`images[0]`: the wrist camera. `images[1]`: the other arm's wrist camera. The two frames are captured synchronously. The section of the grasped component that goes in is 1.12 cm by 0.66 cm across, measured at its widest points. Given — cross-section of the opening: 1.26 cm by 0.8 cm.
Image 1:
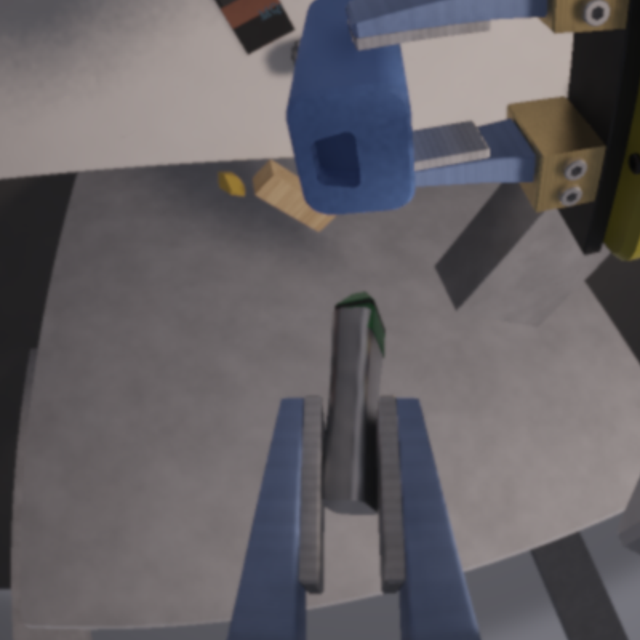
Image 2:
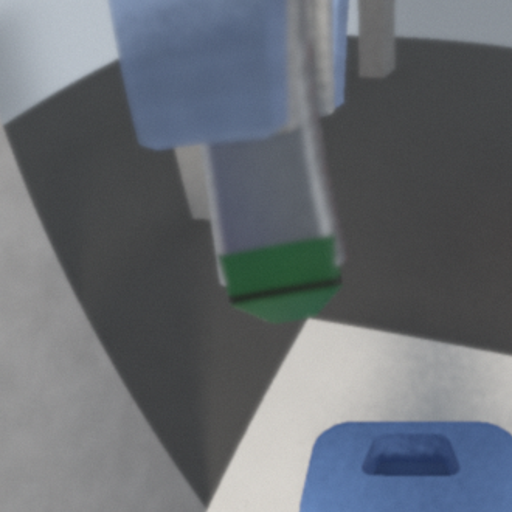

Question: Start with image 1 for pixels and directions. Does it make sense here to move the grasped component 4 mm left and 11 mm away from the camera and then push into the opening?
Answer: No. That move goes the wrong way. Tilt the grasped component's back end 4° right and 7° toward the camera, pivoting on its tip. Turn it 6° clockwise, as seen from its back end. Shift the grasped component 4 mm left and 11 mm toward the camera. Then guide it straight in.
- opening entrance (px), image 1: (336, 162)
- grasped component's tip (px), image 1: (361, 298)
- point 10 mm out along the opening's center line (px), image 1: (334, 198)
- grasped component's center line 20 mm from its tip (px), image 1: (353, 414)
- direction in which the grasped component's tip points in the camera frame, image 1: [0.04, -0.78, 0.62]
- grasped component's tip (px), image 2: (295, 315)
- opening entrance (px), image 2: (411, 453)
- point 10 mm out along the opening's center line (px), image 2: (410, 392)
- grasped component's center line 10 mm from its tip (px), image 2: (275, 221)
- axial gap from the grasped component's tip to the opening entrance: 22 mm
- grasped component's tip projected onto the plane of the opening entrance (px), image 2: (320, 469)
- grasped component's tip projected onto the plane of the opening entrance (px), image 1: (359, 208)
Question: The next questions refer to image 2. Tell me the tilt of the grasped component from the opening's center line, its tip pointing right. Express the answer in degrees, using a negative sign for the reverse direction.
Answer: 5
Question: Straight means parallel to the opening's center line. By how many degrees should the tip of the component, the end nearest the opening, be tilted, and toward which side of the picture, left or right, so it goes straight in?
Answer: 5° to the left
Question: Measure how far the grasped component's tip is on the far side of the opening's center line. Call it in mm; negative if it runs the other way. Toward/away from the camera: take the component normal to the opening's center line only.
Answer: -1
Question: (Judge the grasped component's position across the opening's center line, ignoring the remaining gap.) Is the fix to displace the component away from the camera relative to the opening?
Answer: Yes
